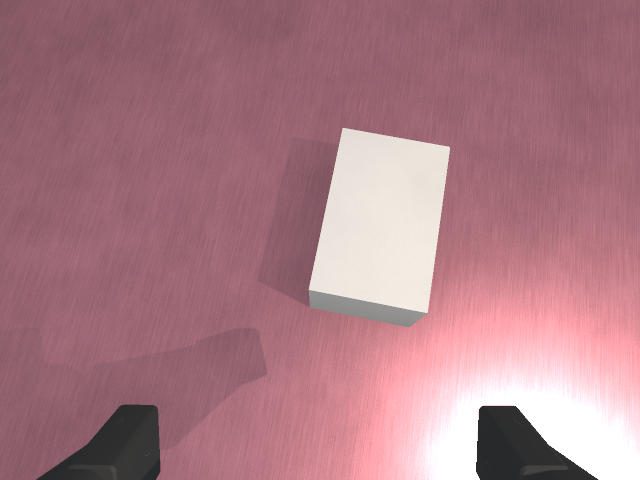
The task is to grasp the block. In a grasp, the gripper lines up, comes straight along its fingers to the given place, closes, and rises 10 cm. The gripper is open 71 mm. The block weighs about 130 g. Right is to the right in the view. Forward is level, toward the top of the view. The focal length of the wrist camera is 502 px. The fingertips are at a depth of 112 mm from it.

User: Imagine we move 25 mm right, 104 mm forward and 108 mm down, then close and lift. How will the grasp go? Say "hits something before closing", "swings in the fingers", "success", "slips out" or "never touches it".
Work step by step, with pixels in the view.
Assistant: Open fingertips: (296, 195) and (440, 195)
Their height above the table: 6 mm
Way in: clear.
The fingers overlap it by 42 mm from their tips.
Width at the pads: 49 mm
Once gripped, the pads press on it about 5° from head-on.
Weight: about 130 g
Center of mass: (377, 231)
The pads can hold that.
Answer: success

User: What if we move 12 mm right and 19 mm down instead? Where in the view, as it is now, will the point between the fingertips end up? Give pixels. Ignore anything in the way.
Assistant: (363, 433)

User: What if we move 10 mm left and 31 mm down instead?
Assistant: (284, 430)

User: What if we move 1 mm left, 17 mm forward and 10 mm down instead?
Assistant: (314, 365)

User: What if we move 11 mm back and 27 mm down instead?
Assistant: (318, 475)

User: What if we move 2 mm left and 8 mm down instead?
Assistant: (310, 437)

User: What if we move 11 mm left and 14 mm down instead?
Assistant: (274, 434)
